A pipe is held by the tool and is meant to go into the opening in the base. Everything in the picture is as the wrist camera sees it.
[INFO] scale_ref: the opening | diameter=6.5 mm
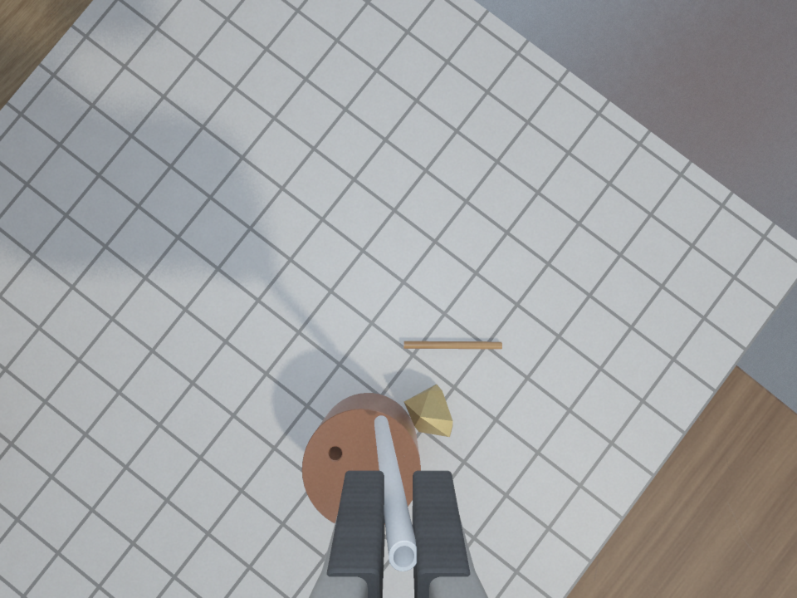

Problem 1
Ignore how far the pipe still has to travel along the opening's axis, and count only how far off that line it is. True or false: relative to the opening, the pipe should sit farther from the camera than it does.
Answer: True

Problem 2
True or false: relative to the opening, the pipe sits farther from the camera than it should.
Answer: False

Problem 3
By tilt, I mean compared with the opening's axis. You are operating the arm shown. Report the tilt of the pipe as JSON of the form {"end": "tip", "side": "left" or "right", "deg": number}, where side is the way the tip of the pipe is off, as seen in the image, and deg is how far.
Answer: {"end": "tip", "side": "left", "deg": 5}

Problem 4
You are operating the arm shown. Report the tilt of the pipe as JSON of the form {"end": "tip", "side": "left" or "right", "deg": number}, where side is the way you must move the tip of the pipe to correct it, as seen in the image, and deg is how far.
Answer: {"end": "tip", "side": "right", "deg": 5}

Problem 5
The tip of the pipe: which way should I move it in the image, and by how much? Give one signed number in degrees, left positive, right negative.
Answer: -5°

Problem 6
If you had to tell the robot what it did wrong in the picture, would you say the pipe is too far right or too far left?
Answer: I'd say it's too far right.
